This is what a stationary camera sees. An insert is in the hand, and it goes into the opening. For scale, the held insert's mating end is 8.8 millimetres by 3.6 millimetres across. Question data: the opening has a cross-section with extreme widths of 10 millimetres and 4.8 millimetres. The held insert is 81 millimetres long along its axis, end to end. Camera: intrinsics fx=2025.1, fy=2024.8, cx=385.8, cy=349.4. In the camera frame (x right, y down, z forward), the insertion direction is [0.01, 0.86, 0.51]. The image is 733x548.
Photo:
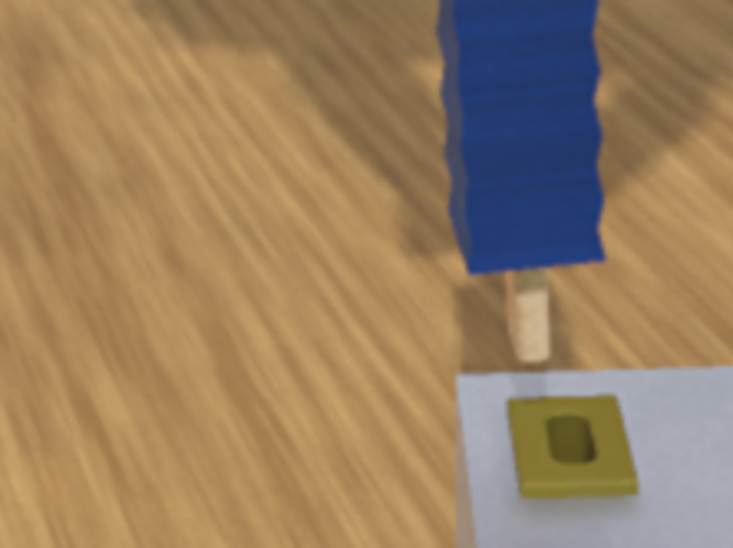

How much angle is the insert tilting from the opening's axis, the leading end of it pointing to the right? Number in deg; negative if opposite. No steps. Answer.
4

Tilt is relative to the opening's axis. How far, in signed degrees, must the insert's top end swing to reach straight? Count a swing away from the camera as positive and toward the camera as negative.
-5°

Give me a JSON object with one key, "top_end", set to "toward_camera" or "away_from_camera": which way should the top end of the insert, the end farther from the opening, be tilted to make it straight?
{"top_end": "toward_camera"}
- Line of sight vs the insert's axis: 65°
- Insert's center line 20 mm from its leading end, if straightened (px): (533, 175)
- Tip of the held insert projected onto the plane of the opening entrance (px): (527, 424)
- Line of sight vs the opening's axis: 57°
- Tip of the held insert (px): (529, 344)
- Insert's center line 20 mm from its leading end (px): (520, 169)
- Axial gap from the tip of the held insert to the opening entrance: 10.1 mm

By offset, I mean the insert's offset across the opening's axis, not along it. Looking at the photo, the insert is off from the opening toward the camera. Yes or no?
No

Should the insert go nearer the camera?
Yes
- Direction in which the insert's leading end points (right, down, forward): [0.07, 0.90, 0.43]
